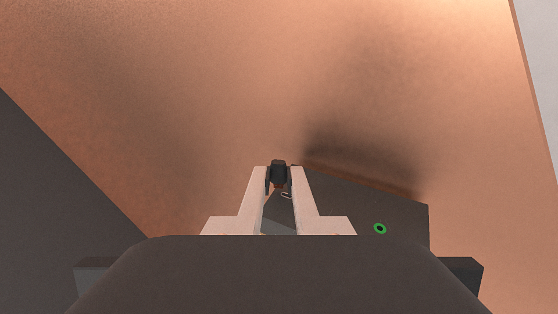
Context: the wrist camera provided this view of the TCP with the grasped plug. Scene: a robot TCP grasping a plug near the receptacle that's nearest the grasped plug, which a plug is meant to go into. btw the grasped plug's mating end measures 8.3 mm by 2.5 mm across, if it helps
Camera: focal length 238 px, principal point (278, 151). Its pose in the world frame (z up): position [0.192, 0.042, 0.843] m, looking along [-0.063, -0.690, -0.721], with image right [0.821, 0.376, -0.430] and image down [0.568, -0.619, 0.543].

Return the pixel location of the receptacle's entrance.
(286, 195)

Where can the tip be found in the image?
(278, 187)

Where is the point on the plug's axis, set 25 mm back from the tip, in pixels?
(278, 164)

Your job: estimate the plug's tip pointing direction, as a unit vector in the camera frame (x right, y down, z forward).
[0.00, 0.80, 0.60]

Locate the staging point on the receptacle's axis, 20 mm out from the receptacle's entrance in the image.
(287, 177)

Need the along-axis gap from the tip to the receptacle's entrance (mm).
2.7 mm

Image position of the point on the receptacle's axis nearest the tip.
(286, 193)

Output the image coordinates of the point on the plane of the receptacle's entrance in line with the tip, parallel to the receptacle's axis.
(278, 189)

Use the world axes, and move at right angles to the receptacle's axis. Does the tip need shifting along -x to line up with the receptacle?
no

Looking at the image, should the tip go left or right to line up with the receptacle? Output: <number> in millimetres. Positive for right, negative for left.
6.8

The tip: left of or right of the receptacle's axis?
left

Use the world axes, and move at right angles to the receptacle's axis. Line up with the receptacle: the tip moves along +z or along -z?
+z

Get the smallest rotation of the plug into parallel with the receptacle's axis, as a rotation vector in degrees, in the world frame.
[0, 0, 0]

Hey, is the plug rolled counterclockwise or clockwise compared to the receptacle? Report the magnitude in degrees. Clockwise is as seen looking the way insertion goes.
Can't tell exactly from this view: probably between 10 deg counterclockwise and 40 deg counterclockwise. A closer look or another angle would help.

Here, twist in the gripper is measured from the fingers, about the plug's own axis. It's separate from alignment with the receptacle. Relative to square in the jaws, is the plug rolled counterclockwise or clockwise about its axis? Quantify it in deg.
Unclear from this view: probably between 29 deg clockwise and 1 deg counterclockwise. I'd look again from closer, or from another side.

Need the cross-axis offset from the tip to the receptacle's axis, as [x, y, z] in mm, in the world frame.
[7.9, 3.6, 2.6]

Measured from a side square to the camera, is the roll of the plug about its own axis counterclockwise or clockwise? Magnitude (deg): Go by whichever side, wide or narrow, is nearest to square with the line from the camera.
Hard to tell from this view: probably between 23 deg clockwise and 7 deg counterclockwise. I'd look again from closer, or from another side.

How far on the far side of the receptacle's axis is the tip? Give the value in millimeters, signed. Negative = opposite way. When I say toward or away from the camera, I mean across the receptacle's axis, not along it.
5.9

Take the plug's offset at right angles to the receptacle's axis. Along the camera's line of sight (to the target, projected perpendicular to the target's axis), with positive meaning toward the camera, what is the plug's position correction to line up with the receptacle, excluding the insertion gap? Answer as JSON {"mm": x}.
{"mm": 5.9}

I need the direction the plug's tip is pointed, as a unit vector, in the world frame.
[0.41, -0.91, 0.00]

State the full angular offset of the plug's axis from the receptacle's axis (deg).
0 deg
